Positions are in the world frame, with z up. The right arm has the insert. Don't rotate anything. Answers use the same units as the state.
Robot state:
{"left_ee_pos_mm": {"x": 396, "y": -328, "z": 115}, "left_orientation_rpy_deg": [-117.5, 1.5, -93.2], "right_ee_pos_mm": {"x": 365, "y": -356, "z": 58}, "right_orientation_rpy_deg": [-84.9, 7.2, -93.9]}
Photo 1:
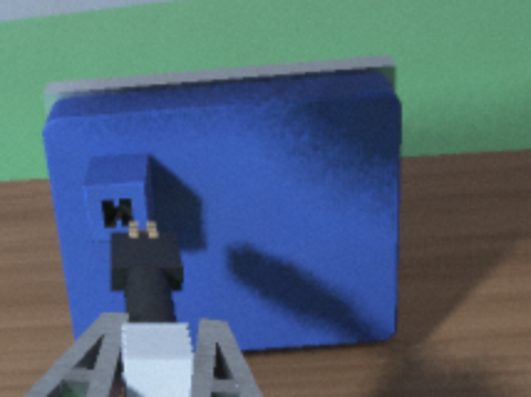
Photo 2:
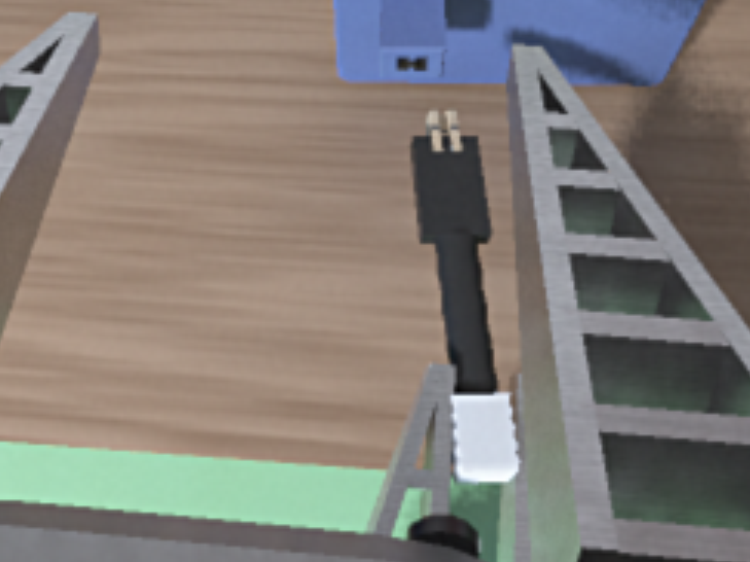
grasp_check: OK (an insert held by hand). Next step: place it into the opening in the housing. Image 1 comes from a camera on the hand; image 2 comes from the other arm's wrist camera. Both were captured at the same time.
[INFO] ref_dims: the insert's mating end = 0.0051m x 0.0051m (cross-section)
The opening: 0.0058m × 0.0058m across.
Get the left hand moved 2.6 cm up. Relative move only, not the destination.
{"x": 0, "y": 0, "z": 26}
